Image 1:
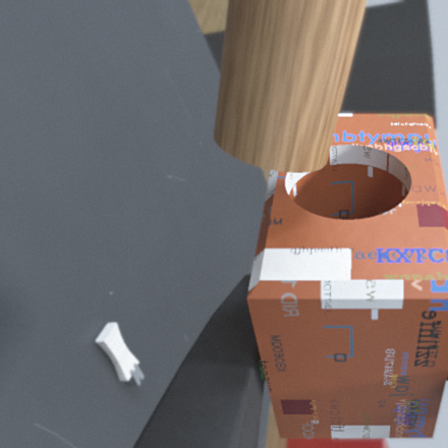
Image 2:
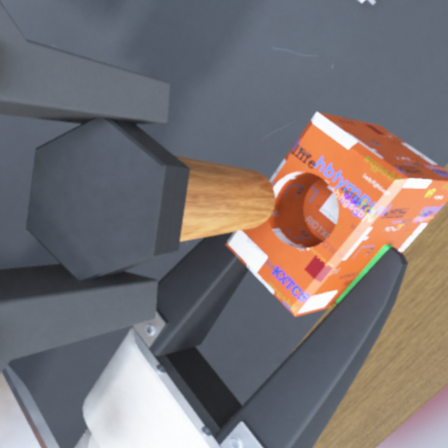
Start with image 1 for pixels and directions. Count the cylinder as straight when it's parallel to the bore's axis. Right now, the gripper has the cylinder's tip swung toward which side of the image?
Left

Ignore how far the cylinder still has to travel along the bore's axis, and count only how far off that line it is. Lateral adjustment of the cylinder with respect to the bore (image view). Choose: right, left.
Right

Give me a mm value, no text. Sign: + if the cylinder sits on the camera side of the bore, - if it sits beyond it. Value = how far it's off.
5

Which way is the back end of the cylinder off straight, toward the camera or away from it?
Away from the camera, by 11°.

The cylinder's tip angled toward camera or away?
toward

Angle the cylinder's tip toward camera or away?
away
